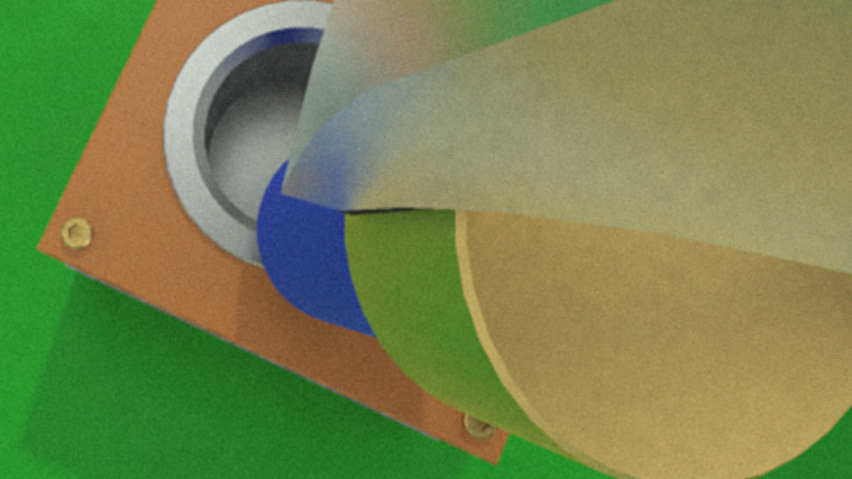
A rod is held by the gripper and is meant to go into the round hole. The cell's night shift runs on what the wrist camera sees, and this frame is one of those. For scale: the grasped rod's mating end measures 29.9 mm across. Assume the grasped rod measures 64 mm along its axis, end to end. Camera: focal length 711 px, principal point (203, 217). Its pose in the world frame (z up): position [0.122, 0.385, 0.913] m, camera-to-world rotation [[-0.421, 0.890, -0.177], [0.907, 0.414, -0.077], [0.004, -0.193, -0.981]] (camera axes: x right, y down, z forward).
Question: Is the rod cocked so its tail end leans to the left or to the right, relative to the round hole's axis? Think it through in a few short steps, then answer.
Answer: Leading end at (346, 230)
50 mm back along its center line: (563, 224)
If it were straight, that would be at (437, 180)
The difference has a component of 130.2 px to the right
At about 11.14 px/mm, that's 130.2 / 11.14 = 11.7 mm
Its tail end leans asin(11.7 / 50) = 14° that way, so its leading end points to the left
Answer: Right
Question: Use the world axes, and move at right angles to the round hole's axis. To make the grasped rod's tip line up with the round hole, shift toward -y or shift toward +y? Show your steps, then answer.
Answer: Move to the right ≈ -6.4 mm, along [-0.42, 0.91, 0.04]
Move toward the bottom of the picture ≈ -16.9 mm, along [0.90, 0.42, -0.09]
y: -6.4 × 0.91 + -16.9 × 0.42 = -12.9 mm
Answer: -y
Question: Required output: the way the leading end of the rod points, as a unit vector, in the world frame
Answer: [-0.06, -0.25, -0.97]
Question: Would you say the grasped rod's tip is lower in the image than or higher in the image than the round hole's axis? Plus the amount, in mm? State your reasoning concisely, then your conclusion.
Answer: Leading end at (346, 230), round hole at (302, 133)
Gap along the axis ≈ 3.8 mm
Pushed straight in, it lands at (342, 232)
Its miss has a component of 99.6 px toward the bottom of the picture
Scale that way ≈ 5.91 px/mm
Offset = 99.6 / 5.91 = 16.9 mm
Answer: 16.9 mm lower
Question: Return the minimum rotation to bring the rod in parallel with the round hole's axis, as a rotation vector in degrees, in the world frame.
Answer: [14, 2, -1]
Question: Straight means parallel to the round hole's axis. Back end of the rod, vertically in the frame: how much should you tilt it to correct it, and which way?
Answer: 5°, up
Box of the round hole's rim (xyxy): [204, 38, 401, 230]
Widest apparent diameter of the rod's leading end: 186 px
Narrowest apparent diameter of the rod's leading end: 174 px
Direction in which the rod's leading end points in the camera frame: [-0.20, 0.03, 0.98]
